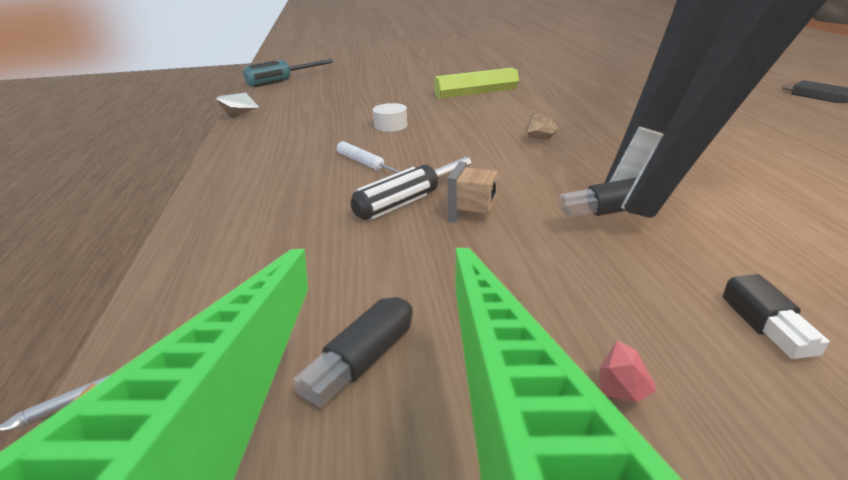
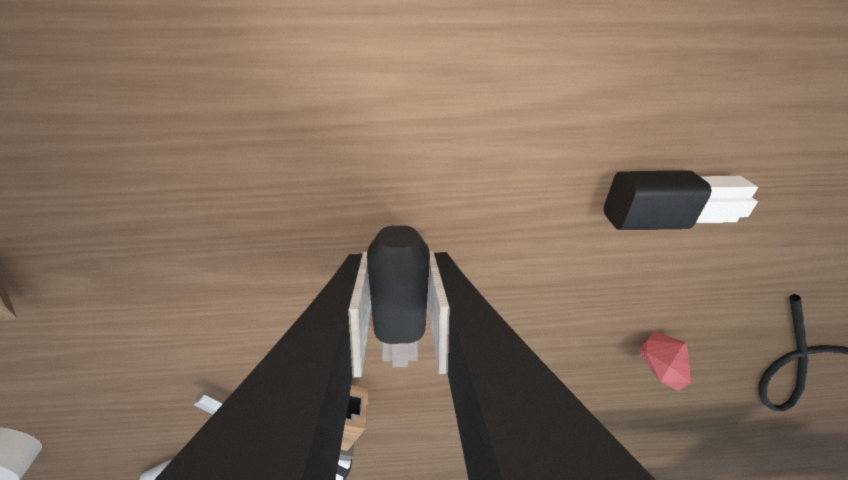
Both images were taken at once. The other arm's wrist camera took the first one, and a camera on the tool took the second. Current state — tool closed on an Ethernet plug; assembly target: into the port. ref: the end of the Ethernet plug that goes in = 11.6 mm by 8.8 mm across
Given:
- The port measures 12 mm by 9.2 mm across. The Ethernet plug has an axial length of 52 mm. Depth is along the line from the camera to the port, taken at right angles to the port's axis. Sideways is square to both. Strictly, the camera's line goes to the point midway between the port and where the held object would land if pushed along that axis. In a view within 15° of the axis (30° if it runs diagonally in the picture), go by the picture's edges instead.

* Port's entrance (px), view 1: [493, 192]
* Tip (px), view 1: [562, 206]
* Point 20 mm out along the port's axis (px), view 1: [532, 197]
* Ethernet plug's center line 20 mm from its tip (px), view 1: [602, 199]
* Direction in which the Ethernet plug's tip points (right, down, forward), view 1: [-0.98, 0.18, -0.04]
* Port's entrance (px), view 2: [345, 403]
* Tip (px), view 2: [400, 352]
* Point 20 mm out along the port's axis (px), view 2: [366, 374]
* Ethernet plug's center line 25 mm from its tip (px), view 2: [399, 306]
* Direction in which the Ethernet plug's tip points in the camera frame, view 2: [-0.03, 0.74, 0.67]
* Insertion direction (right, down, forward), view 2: [-0.47, 0.73, 0.50]
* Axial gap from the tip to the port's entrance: 35.8 mm
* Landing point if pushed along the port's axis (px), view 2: [359, 406]
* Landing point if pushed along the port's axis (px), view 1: [491, 197]
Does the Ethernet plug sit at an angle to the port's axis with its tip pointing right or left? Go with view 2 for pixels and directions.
Right
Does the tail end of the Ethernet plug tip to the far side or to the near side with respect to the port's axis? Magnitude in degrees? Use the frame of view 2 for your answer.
19 degrees to the near side
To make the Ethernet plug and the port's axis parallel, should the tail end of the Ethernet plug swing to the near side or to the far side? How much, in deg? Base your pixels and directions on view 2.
19 degrees to the far side
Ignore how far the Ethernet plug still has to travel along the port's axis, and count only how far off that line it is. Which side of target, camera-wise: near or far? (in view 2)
Far.
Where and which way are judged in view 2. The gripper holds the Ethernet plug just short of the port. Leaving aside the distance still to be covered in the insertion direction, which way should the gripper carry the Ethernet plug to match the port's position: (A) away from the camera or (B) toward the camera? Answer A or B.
B
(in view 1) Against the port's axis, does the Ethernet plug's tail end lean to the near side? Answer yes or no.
No
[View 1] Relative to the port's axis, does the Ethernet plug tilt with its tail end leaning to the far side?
Yes
